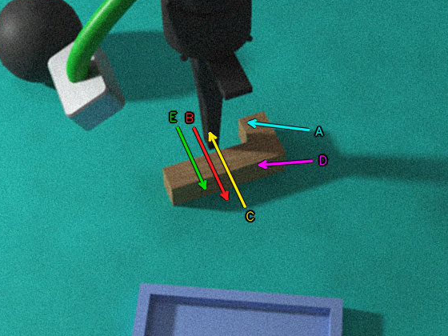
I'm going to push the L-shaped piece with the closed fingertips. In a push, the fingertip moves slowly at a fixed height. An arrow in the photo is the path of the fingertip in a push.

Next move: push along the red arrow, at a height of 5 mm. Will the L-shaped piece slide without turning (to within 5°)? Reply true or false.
false
